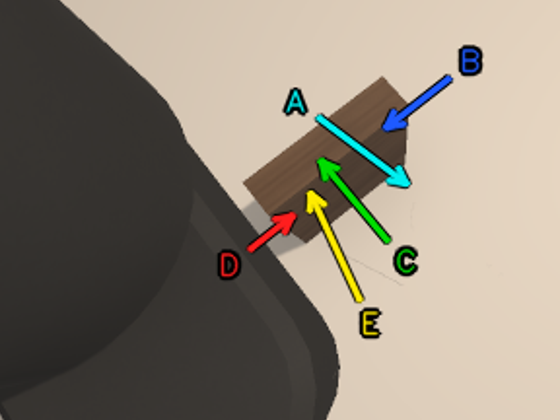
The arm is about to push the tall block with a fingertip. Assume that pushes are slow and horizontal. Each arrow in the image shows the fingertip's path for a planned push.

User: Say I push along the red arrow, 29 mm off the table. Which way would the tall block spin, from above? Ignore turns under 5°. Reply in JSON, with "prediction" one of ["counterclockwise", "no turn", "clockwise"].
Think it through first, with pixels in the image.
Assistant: The push goes from (250, 248) to (292, 216).
In the image, it goes mostly right.
The center of mass is at (339, 171). Projected to the push's height, it's at (341, 177).
The push's line passes through the center of mass.
Pushing right, through the center of mass, slides it with almost no turn.
Answer: {"prediction": "no turn"}
